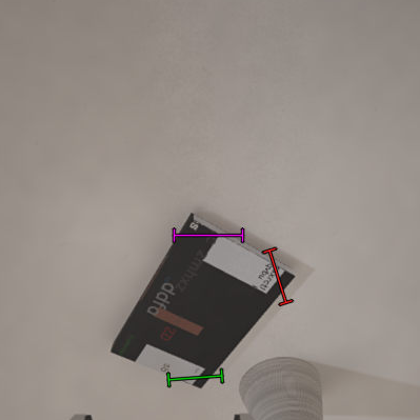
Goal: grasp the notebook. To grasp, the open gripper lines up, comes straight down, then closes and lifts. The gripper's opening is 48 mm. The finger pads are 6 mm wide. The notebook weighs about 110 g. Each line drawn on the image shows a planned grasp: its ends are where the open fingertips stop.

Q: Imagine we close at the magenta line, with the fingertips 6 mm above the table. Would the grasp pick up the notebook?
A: No
